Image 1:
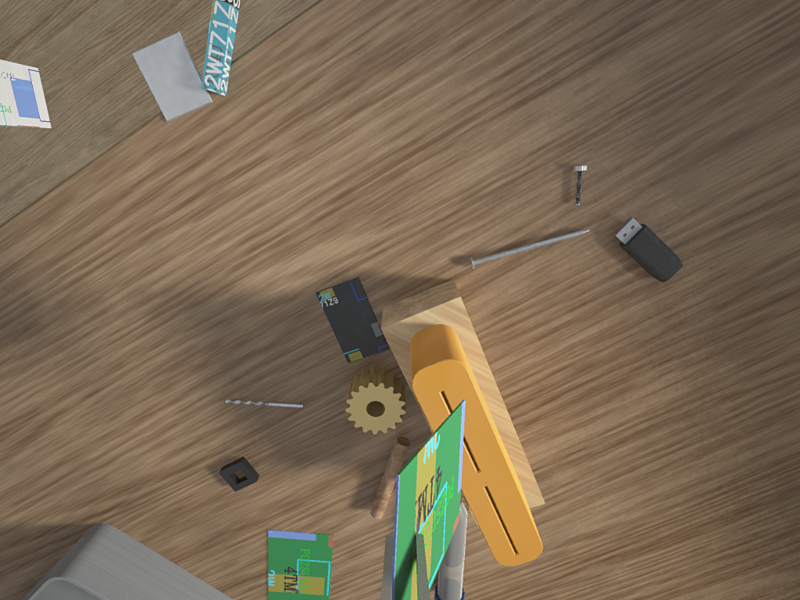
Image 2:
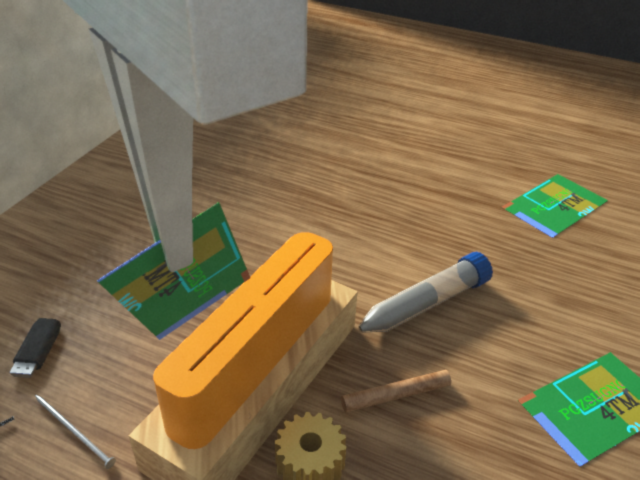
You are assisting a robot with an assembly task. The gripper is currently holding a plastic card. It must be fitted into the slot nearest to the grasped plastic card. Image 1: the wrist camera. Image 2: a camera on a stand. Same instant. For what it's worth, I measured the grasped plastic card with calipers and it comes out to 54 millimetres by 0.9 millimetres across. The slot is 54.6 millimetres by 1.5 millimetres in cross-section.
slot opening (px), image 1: (460, 433)
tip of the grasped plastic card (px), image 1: (461, 459)
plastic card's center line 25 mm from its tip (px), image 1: (448, 482)
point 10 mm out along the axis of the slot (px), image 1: (463, 446)
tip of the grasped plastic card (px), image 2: (205, 308)
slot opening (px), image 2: (223, 336)
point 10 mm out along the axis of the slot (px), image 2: (222, 324)
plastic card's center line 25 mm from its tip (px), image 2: (194, 292)
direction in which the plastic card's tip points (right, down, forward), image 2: [0.04, 0.39, 0.92]
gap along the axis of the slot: 3.19 cm
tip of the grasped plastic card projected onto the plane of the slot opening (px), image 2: (210, 350)
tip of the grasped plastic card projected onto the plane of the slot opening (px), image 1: (453, 417)
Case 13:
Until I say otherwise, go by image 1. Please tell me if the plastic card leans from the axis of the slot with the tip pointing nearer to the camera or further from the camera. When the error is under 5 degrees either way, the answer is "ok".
further
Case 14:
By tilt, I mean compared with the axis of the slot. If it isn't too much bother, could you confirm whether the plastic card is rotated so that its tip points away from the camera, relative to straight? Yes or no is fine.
Yes
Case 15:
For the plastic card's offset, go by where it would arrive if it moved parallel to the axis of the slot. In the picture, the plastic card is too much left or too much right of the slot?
Too much left
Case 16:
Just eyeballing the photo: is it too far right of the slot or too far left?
It's too far left.
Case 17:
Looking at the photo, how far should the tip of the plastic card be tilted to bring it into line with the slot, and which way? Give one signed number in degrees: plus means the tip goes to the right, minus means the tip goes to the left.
-15.3°
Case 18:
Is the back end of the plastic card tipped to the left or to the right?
left
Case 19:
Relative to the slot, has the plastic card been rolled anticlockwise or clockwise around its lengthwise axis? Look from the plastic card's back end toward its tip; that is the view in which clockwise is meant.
clockwise
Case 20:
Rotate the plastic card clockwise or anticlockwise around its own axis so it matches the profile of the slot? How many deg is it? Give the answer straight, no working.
22.9 degrees anticlockwise
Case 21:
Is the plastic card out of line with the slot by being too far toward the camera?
Yes
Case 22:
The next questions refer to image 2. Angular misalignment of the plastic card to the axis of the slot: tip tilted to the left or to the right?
right
